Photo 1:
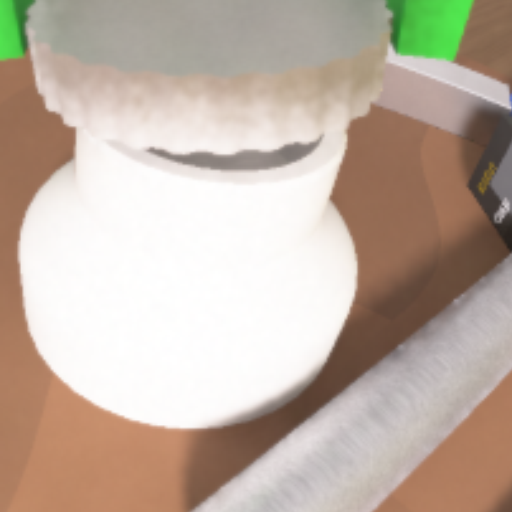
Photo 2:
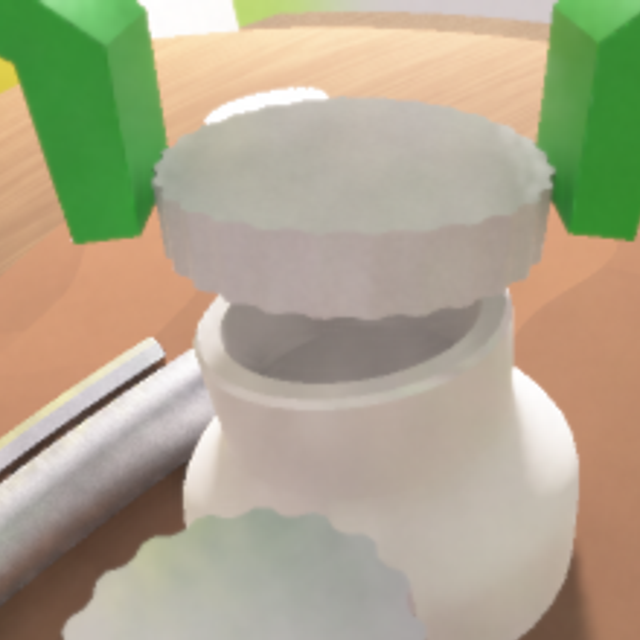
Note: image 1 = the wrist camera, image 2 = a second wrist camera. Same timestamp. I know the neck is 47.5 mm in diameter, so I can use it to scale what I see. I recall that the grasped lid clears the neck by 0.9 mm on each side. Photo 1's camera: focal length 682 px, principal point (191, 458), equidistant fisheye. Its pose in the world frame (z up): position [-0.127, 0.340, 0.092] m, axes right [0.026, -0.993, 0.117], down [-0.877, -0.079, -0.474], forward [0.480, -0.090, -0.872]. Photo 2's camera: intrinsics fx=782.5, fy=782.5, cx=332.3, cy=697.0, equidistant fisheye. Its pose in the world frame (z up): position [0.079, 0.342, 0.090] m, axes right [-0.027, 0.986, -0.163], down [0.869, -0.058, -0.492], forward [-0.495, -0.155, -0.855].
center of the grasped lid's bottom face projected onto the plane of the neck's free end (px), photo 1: (200, 117)
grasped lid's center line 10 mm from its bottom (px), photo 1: (209, 4)
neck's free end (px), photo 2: (349, 304)
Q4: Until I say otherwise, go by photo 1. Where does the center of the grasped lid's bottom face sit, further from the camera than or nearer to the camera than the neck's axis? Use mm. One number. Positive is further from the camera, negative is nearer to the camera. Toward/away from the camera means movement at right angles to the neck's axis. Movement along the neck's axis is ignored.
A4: -5.1
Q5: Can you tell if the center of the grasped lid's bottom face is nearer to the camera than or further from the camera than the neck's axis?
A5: nearer
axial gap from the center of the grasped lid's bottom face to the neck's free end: 11.4 mm
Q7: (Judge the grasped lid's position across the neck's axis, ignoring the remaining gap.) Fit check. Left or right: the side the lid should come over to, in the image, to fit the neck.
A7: Right
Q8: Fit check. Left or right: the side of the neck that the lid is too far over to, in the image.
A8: Left
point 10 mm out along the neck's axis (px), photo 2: (338, 247)
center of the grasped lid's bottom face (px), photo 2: (353, 222)
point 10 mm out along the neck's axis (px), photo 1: (222, 55)
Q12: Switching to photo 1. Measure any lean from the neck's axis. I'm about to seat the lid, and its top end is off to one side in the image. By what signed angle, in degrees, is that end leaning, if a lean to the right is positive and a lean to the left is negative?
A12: -8°
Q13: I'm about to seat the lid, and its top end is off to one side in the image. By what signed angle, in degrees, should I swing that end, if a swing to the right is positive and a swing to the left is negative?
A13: 8°
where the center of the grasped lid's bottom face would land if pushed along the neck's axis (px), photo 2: (365, 286)
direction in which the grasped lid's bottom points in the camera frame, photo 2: [0.02, 0.49, 0.87]
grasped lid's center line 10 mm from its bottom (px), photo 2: (353, 160)
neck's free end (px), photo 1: (214, 104)
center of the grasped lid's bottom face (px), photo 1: (209, 60)
